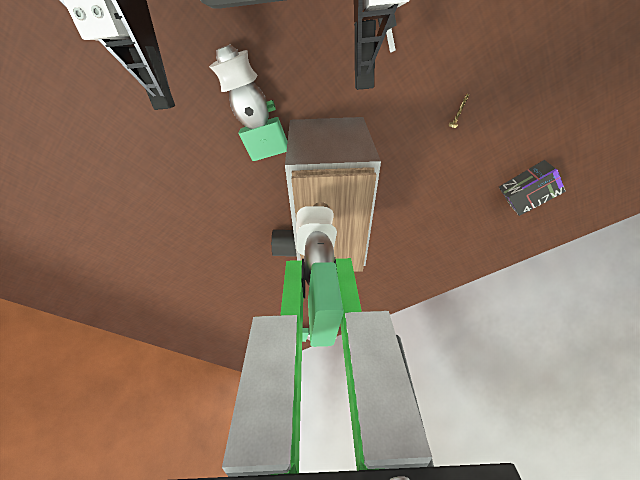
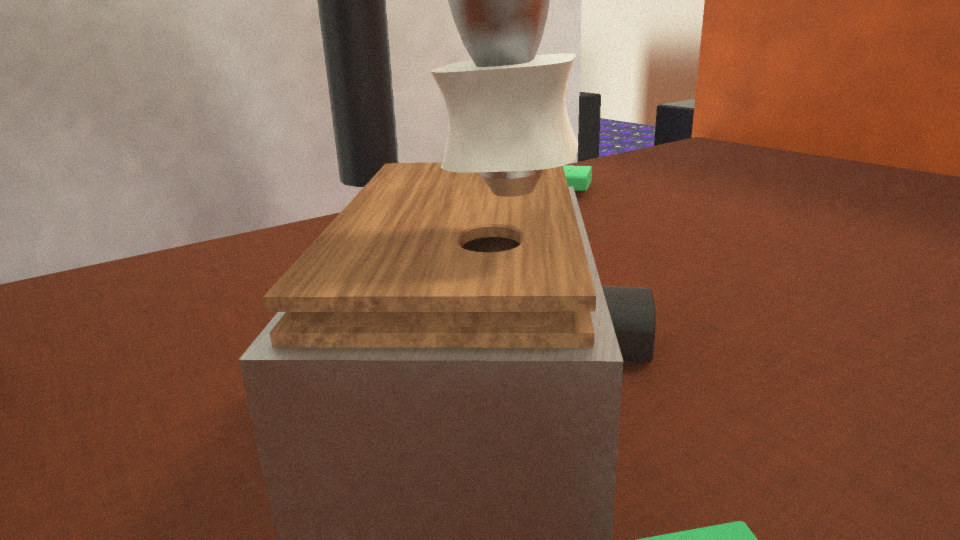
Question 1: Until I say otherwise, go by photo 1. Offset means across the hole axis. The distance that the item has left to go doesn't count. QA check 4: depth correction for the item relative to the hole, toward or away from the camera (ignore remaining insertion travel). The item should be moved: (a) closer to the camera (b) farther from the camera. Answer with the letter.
b

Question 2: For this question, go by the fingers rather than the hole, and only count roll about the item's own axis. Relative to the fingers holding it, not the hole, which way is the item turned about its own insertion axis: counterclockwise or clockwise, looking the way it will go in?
Clockwise

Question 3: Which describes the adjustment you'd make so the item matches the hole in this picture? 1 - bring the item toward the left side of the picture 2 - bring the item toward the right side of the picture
2

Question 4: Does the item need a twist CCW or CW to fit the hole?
It needs a 7° twist CCW.

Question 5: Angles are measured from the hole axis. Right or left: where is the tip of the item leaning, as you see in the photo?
left

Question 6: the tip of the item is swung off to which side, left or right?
left
